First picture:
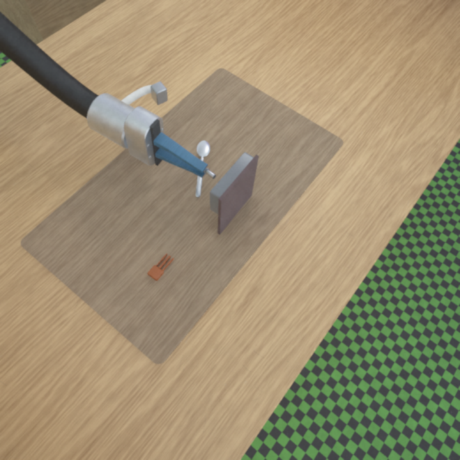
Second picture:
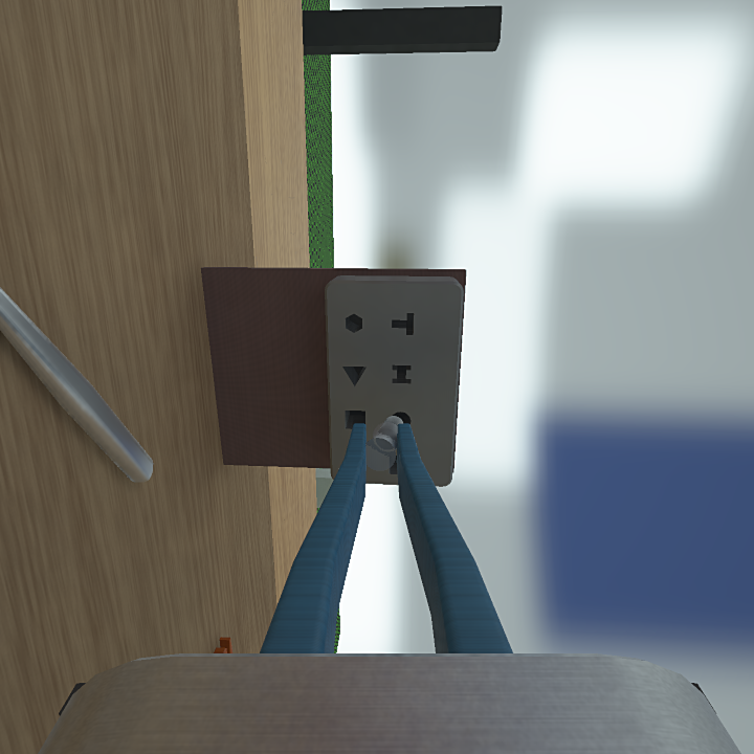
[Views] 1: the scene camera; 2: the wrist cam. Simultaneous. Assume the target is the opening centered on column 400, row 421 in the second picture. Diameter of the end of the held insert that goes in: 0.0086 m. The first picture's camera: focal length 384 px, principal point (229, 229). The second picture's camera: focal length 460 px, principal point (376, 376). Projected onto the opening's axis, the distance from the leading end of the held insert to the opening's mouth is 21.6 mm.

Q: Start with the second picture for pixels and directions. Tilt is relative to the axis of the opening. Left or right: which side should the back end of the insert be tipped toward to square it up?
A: Right
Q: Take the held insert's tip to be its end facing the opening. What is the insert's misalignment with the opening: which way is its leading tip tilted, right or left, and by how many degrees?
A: Right, 7 degrees
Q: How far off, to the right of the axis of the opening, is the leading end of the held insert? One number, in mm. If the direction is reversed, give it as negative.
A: -2.8
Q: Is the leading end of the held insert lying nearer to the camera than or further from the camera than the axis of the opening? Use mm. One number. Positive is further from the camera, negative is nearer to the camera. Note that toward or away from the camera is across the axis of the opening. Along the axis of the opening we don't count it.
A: -7.5
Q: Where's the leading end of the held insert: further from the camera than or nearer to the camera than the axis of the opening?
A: Nearer
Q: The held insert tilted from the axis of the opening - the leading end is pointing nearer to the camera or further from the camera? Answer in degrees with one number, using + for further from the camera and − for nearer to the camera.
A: 8
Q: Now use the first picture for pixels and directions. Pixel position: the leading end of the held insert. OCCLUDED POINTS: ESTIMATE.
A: (214, 176)
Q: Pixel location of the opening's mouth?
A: (222, 185)
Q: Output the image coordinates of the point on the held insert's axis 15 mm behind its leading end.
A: (208, 172)
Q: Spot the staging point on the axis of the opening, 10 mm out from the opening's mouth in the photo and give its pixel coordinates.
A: (217, 182)
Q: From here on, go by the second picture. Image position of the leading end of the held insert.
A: (394, 425)
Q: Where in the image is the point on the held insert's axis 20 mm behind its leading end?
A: (386, 439)
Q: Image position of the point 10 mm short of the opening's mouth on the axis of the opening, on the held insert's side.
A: (400, 430)
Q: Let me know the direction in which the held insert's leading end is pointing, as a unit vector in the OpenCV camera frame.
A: [0.18, -0.17, 0.97]
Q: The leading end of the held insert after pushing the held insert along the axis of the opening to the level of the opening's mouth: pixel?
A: (395, 406)
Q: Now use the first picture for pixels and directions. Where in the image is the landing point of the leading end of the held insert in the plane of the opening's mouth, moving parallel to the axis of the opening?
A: (224, 183)
